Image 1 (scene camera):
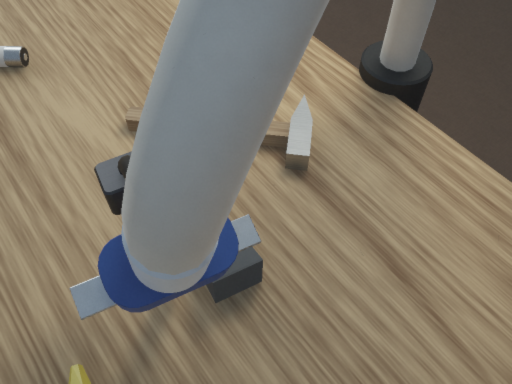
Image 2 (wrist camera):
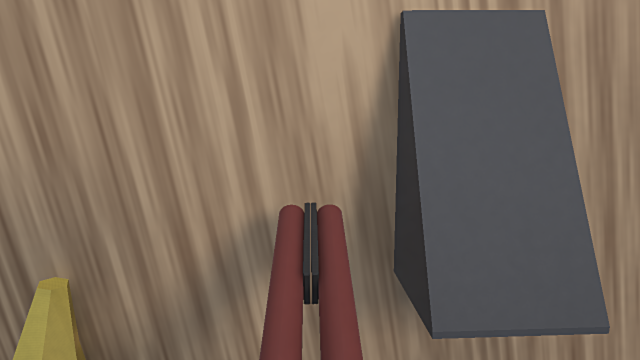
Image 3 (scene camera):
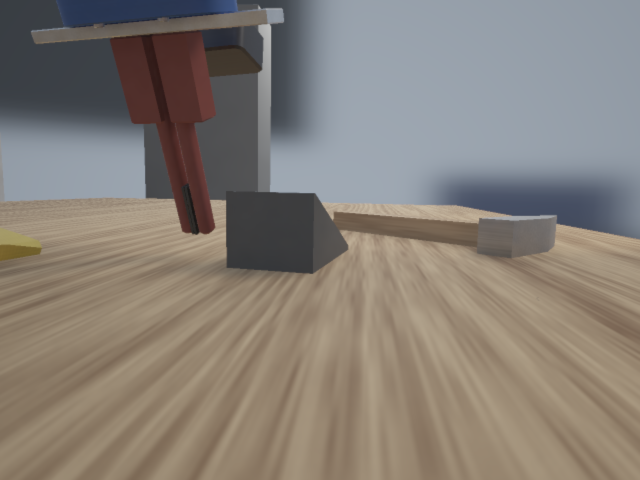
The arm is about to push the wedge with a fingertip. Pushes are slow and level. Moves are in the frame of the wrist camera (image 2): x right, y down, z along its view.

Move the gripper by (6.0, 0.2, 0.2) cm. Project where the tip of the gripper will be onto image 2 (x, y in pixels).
(494, 220)

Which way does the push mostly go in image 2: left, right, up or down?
right

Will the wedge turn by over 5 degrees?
Yes
